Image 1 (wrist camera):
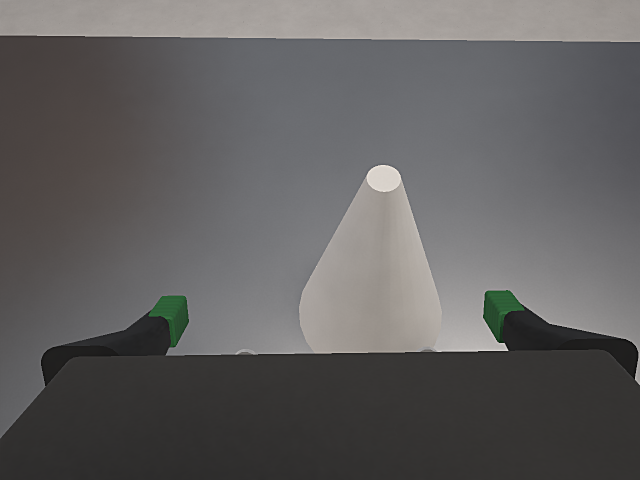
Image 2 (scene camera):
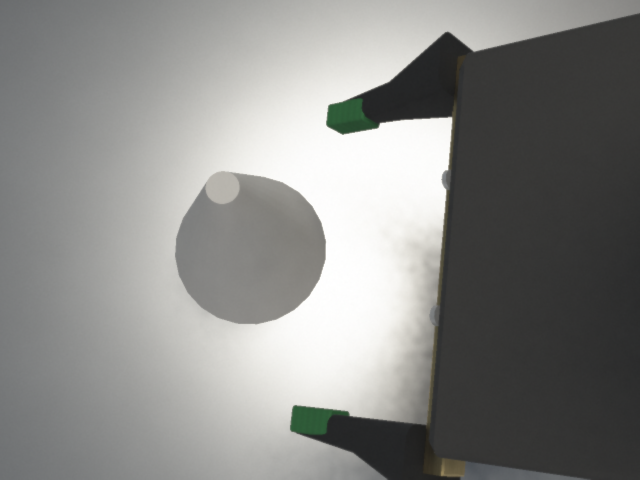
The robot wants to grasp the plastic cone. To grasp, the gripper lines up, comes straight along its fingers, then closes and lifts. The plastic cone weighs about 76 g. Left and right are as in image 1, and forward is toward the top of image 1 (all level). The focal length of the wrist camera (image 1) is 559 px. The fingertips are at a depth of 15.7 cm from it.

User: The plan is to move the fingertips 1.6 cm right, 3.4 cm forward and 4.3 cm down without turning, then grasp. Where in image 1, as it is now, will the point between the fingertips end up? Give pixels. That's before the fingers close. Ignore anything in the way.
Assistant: (376, 274)

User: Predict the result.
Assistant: It's held firmly, and lifts cleanly.
